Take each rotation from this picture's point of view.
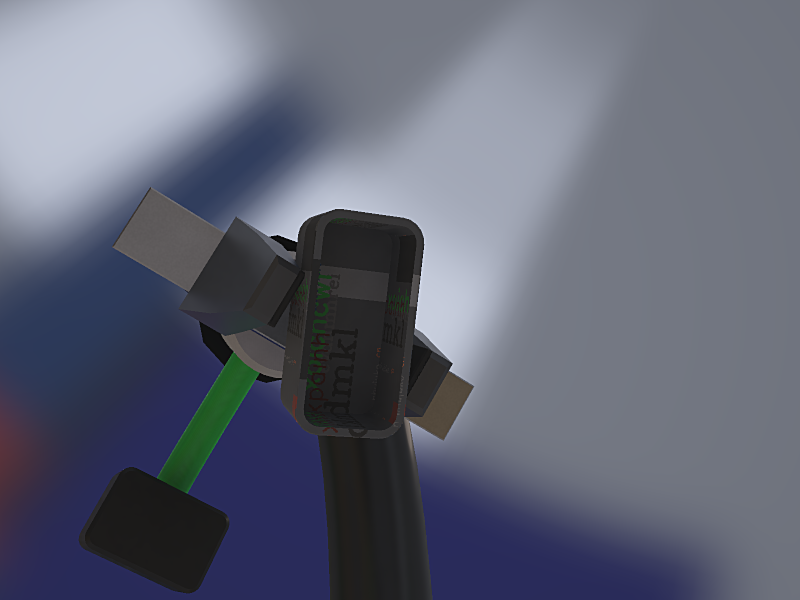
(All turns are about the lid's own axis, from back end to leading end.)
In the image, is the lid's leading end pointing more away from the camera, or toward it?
toward
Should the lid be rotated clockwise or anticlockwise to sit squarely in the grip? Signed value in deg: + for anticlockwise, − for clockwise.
-25
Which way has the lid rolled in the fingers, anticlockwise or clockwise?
anticlockwise
